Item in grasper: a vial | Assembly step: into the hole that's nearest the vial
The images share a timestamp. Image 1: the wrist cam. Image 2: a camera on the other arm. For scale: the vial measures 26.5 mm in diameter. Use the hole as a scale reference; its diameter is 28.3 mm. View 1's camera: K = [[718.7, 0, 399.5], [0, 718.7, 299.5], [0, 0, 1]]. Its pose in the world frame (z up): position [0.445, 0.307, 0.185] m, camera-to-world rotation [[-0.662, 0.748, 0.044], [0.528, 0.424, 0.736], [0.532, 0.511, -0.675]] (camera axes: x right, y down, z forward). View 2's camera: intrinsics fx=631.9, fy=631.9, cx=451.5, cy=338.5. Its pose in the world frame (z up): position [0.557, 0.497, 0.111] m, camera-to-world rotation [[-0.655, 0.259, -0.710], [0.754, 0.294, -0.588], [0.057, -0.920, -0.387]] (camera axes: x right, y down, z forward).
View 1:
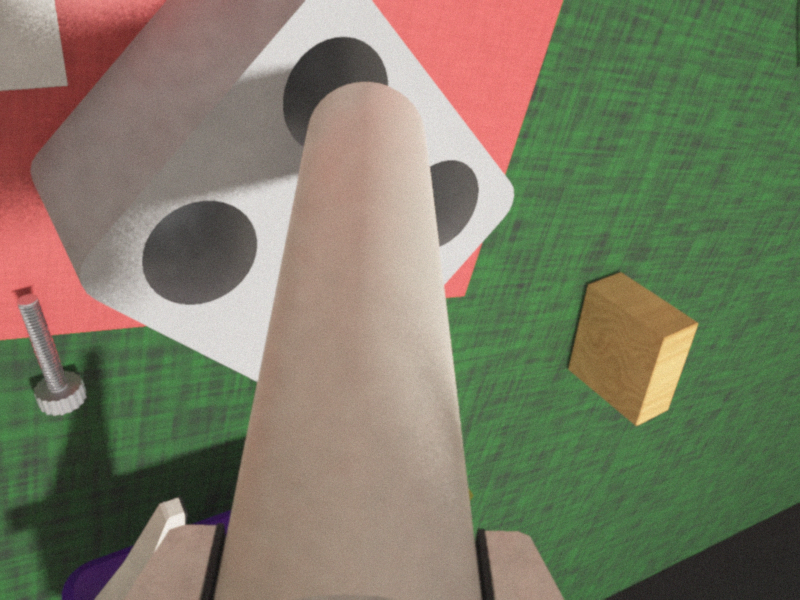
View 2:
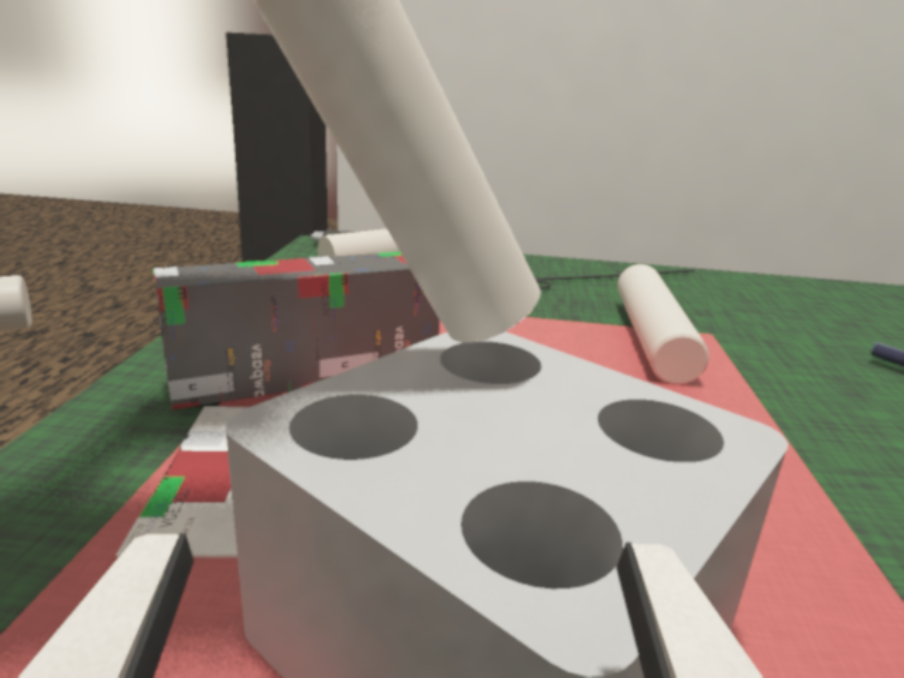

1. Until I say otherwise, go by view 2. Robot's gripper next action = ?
Tilt the vial's back end 29.7° to the right and 9.0° further from the camera, pivoting on its tip. Shift the vial 4.1 mm further from the camera. Then push it straight in.
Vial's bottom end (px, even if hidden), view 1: (366, 138)
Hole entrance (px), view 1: (337, 98)
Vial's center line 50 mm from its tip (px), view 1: (362, 262)
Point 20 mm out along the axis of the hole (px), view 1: (381, 127)
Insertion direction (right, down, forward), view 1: [-0.53, -0.51, 0.68]
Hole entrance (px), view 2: (490, 361)
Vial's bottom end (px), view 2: (494, 313)
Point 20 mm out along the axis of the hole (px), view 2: (496, 292)
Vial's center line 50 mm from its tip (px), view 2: (401, 138)
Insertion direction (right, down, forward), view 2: [-0.06, 0.92, 0.39]
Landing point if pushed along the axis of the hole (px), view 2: (490, 367)
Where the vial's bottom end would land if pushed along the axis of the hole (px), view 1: (334, 114)
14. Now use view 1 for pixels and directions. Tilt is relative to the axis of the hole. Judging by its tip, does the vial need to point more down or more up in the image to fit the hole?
down
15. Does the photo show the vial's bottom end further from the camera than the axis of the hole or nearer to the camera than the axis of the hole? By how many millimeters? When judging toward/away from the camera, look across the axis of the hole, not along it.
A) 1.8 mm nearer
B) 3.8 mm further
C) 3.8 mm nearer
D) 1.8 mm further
D
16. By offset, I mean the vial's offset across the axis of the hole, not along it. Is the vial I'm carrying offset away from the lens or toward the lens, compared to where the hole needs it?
It's offset away from the lens.
